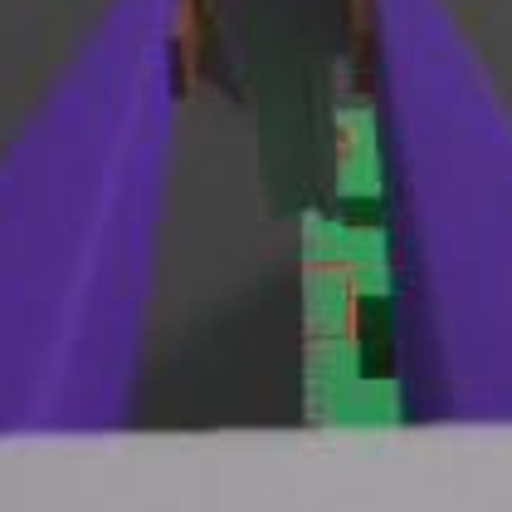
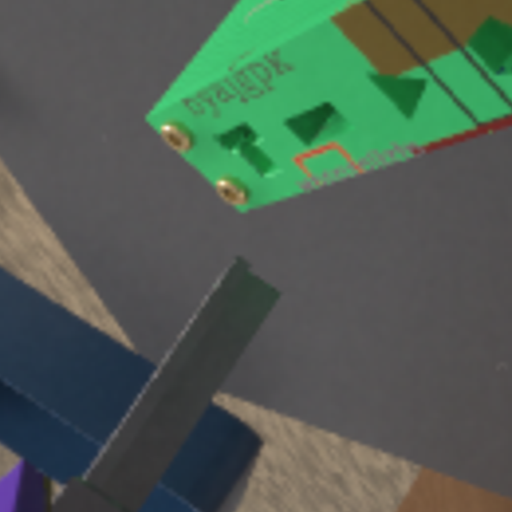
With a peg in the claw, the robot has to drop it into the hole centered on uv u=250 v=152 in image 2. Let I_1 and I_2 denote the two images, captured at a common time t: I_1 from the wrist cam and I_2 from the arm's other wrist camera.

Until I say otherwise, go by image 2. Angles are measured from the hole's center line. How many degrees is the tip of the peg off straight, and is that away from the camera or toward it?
2.1°, toward the camera
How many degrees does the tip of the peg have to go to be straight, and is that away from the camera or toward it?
2.1°, away from the camera
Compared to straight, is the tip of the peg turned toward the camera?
Yes
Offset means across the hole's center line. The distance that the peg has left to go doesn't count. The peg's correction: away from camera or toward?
Away from the camera.
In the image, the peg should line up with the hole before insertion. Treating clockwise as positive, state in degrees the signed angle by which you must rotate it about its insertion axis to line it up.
+18.7°
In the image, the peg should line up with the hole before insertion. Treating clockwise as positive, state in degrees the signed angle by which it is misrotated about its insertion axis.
-18.7°
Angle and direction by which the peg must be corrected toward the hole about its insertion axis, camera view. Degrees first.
18.7° clockwise
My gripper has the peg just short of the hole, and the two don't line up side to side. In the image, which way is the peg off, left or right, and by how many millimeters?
Right, 13.1 mm
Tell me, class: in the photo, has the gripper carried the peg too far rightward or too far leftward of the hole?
It has carried it too far rightward.
